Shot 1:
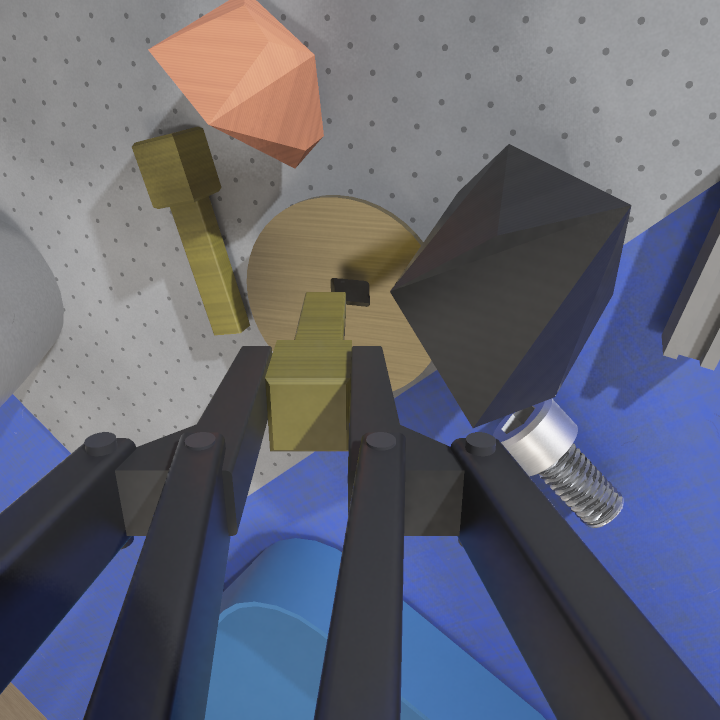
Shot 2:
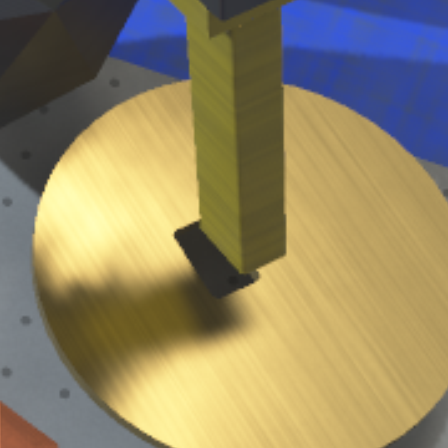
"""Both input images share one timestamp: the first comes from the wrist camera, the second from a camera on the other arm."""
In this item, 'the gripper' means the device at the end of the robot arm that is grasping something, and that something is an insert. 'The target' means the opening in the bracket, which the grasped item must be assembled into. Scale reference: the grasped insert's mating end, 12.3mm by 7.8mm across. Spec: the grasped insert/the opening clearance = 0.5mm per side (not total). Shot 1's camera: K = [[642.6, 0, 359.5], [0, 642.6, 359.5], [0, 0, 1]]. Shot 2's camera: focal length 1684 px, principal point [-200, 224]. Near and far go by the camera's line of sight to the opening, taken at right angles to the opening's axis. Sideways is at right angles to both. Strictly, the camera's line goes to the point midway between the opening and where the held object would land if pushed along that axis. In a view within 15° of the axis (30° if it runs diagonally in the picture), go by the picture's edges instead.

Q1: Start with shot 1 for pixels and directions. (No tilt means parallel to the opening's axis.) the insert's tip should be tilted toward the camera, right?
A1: yes
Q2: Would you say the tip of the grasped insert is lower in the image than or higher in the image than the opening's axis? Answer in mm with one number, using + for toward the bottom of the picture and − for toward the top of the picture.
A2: -2.6
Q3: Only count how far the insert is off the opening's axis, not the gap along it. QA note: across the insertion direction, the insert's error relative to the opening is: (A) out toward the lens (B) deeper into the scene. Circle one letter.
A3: B
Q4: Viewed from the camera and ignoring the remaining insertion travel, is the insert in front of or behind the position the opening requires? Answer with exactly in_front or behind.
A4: behind
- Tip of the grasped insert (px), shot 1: [325, 303]
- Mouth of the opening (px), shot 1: [350, 292]
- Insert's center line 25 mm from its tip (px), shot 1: [321, 334]
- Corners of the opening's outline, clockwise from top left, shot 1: [330, 277], [369, 281], [370, 307], [331, 303]
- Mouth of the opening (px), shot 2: [216, 255]
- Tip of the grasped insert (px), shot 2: [242, 240]
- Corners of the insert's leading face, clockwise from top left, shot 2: [198, 226], [242, 205], [288, 254], [243, 275]
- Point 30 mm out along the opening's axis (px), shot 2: [262, 162]
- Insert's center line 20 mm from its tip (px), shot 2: [238, 144]
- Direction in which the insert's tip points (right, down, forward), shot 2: [0.21, 0.69, 0.69]
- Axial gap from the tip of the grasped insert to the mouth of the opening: 11.7 mm
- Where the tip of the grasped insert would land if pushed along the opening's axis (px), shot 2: [225, 273]
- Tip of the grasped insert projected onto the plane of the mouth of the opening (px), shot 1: [340, 290]
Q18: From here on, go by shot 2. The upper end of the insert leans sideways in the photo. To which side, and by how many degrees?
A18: Left, 19°
